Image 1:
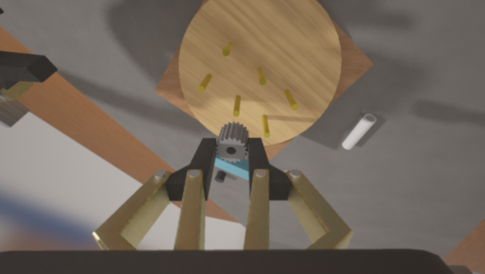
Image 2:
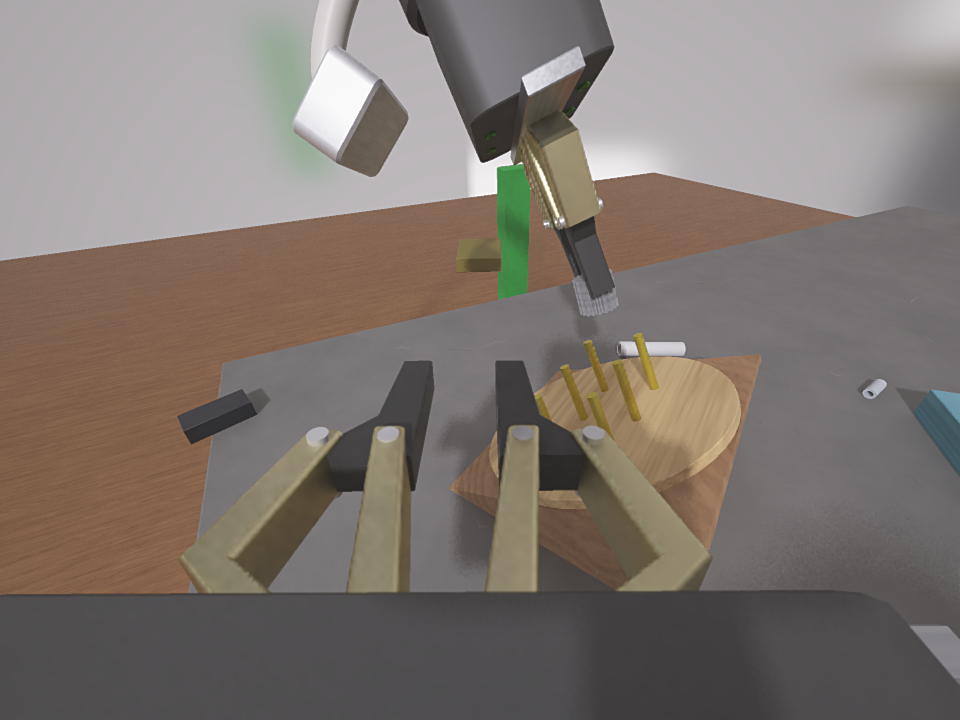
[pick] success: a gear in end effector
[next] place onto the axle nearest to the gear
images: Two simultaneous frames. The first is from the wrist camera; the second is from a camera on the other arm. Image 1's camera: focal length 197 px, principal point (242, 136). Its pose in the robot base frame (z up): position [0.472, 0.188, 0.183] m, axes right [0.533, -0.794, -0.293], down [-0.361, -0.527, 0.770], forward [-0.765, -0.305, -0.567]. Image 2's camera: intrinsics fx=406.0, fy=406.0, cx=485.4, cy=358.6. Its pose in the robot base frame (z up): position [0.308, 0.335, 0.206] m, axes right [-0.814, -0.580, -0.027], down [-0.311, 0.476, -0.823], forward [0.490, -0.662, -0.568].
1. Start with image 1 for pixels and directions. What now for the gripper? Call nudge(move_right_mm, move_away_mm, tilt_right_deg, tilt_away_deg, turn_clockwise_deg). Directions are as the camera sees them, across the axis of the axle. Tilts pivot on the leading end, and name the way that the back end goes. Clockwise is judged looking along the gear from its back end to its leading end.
nudge(-0.6, -0.2, 3, -5, 0)
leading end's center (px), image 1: (234, 133)
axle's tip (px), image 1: (236, 113)
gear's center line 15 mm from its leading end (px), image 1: (231, 148)
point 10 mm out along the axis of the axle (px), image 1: (235, 119)
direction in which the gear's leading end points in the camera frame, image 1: [0.09, -0.59, 0.80]
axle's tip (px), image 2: (617, 361)
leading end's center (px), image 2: (599, 308)
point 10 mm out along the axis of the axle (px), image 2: (611, 345)
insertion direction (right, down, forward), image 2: [0.39, 0.87, 0.29]
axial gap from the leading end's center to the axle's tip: 30.7 mm
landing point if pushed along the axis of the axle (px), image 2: (617, 361)
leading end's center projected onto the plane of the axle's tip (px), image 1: (236, 114)
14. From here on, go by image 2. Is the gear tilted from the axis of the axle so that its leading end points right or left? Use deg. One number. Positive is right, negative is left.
-5
